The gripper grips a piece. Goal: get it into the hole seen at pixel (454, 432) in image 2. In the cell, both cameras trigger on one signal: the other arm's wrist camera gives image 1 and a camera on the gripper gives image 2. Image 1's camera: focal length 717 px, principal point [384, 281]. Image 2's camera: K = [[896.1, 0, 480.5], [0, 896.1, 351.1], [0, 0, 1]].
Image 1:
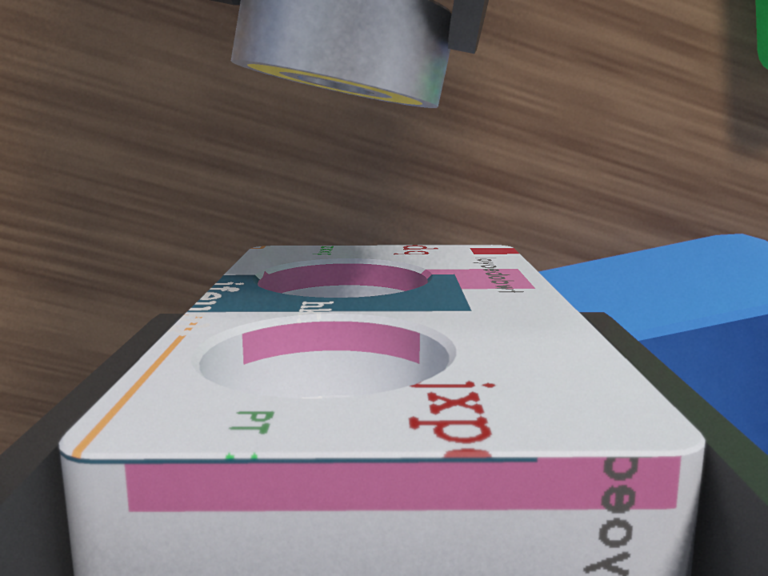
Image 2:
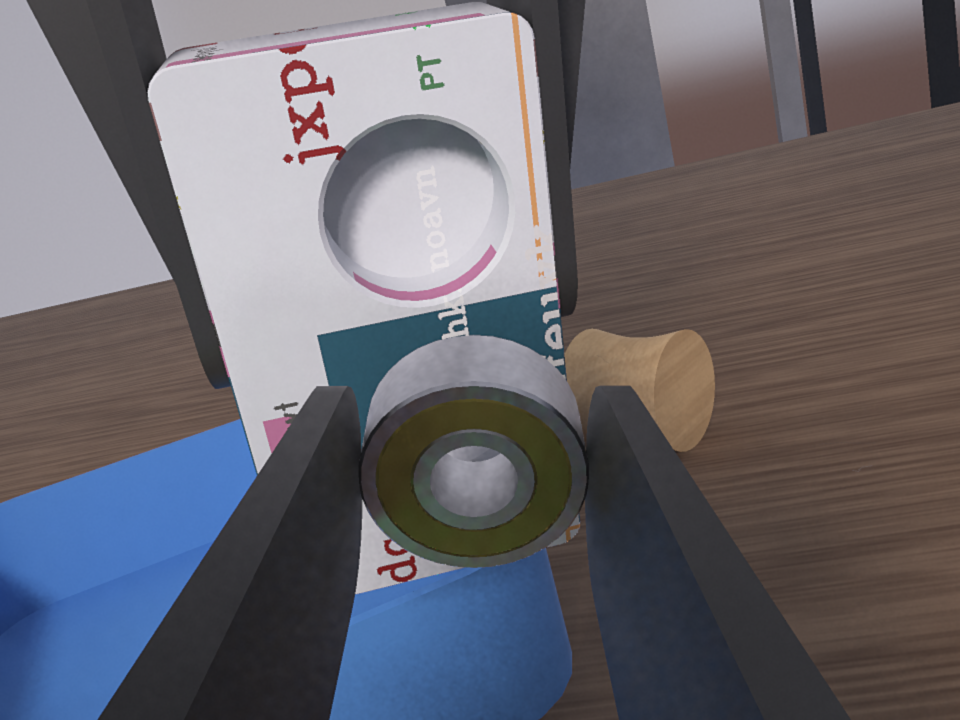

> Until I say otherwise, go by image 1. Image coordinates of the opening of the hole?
[343, 275]

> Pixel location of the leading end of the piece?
[336, 85]

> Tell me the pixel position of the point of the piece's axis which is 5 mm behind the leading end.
[345, 34]

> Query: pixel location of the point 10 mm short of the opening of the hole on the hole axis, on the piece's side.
[341, 197]

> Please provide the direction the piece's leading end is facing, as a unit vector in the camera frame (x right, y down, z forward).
[-0.21, 0.96, 0.18]

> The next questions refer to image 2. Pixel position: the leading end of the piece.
[473, 429]

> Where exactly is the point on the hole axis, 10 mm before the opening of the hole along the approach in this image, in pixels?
[470, 474]

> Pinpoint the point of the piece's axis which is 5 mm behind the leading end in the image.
[473, 458]

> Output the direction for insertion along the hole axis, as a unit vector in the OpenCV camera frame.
[-0.21, -0.42, 0.88]

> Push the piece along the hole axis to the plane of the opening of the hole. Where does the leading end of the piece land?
[435, 336]

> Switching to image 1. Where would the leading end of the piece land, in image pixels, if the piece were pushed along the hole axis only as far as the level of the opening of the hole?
[339, 303]

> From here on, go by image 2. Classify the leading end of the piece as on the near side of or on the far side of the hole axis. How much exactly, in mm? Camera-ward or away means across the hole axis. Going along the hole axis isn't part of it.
13.9 mm to the near side

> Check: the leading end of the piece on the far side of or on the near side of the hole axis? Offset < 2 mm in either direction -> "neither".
Near side

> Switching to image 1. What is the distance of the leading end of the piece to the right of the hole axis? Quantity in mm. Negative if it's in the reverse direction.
-0.5
